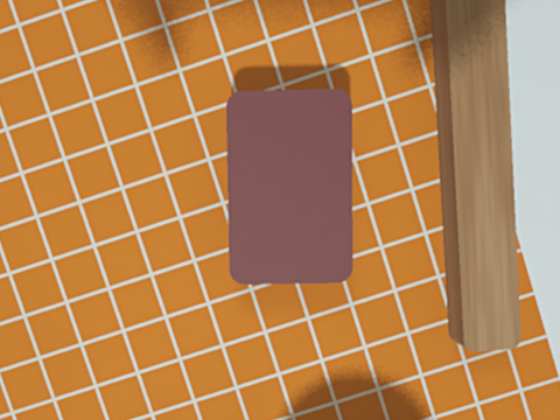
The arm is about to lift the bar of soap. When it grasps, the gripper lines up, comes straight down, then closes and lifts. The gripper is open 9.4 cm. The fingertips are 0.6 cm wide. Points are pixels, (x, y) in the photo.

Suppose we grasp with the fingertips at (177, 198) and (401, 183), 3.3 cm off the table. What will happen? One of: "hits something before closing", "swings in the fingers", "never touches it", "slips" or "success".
never touches it
